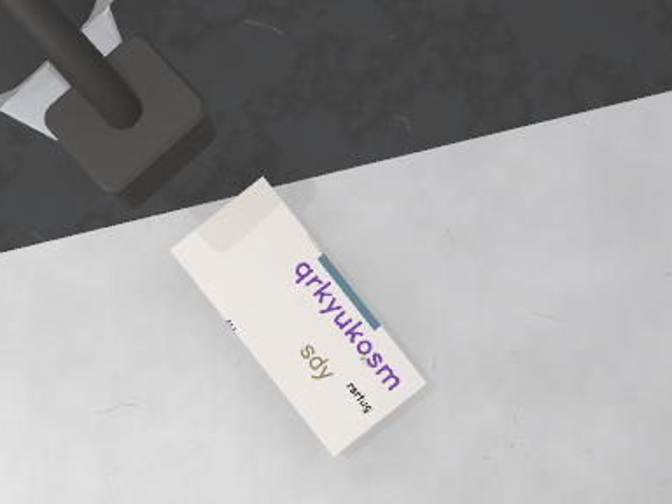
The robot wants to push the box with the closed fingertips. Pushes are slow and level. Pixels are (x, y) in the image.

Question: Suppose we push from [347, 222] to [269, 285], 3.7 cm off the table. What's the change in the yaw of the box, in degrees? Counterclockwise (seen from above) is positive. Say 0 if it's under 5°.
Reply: 28
